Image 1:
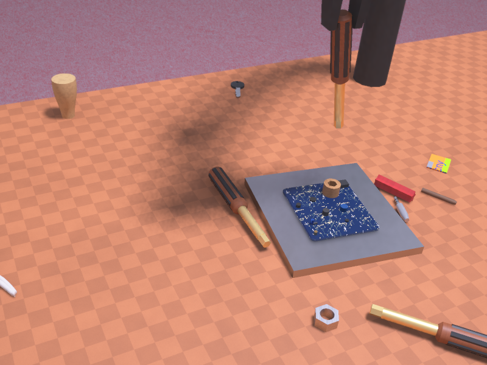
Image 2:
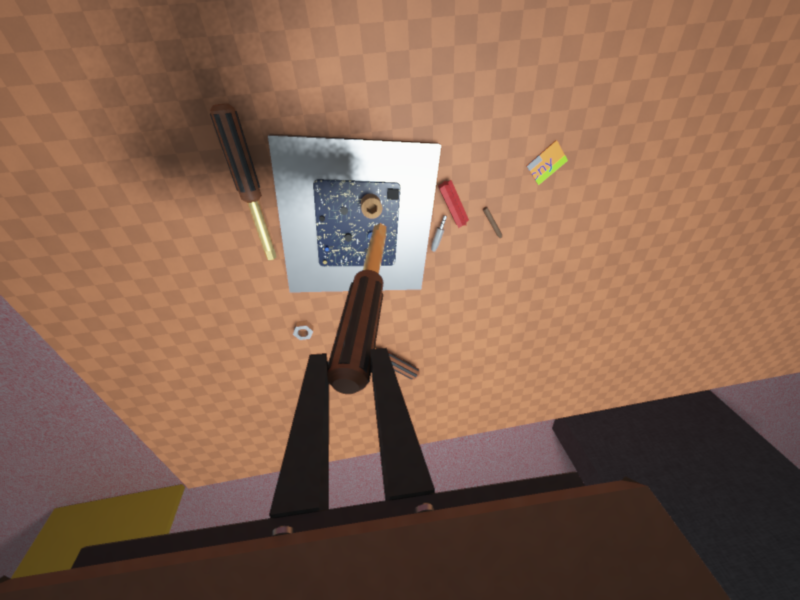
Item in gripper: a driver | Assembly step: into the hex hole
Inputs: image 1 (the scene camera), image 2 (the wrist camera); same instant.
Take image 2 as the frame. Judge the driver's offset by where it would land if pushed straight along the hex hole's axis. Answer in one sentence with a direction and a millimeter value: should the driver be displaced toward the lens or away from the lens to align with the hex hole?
It should be displaced 10 mm away from the lens.
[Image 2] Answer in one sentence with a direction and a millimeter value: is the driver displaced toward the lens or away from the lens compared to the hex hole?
It is displaced 10 mm toward the lens.
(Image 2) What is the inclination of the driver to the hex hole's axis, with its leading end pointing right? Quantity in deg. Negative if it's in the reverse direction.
13
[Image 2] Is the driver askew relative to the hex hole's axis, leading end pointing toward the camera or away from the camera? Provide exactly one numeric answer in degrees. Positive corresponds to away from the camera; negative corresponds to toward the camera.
-3
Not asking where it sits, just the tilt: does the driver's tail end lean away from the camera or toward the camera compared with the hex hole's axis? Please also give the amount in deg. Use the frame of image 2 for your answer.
3° away
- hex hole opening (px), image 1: [332, 183]
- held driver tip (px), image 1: [338, 126]
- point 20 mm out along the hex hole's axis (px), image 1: [335, 168]
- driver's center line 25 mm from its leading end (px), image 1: [339, 106]
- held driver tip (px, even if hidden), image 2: [380, 228]
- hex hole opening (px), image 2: [372, 208]
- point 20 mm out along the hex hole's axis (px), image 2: [374, 217]
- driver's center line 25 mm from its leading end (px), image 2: [375, 248]
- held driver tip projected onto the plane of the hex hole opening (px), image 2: [371, 197]
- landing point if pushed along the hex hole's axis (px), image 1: [328, 178]
